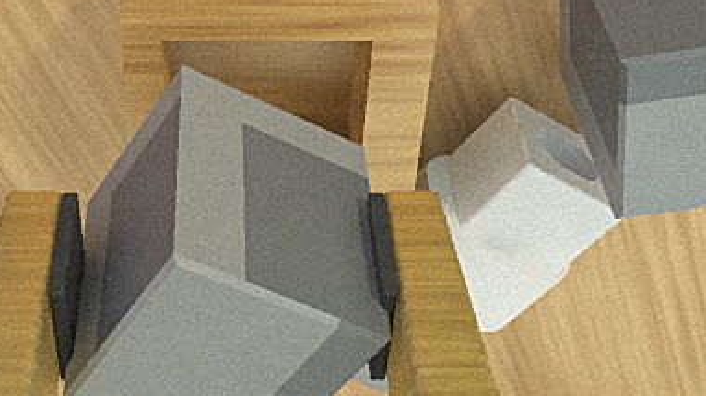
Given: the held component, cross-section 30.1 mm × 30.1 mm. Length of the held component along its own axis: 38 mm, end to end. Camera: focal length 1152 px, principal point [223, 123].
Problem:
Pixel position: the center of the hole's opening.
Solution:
[265, 122]

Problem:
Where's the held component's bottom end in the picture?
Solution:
[222, 171]

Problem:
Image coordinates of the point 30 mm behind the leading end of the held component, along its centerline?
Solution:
[222, 326]

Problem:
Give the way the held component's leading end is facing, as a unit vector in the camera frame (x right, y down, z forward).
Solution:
[0.00, -0.63, 0.77]

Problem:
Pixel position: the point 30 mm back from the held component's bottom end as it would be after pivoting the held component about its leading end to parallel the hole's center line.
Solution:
[222, 326]

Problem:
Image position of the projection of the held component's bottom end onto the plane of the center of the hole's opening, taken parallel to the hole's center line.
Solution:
[222, 122]

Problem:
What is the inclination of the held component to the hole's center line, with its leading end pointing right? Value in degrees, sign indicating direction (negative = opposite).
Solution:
0

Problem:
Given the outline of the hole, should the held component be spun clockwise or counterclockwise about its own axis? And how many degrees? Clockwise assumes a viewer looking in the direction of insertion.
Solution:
Counterclockwise, 30°

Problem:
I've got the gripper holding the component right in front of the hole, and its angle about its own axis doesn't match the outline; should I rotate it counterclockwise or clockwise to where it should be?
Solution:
Rotate it 30° counterclockwise.

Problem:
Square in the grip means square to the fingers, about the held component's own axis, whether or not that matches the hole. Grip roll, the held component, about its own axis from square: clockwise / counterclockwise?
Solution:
Clockwise

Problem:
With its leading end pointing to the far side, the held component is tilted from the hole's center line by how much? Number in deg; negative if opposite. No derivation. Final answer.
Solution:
0

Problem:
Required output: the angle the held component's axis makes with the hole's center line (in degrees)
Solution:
0°
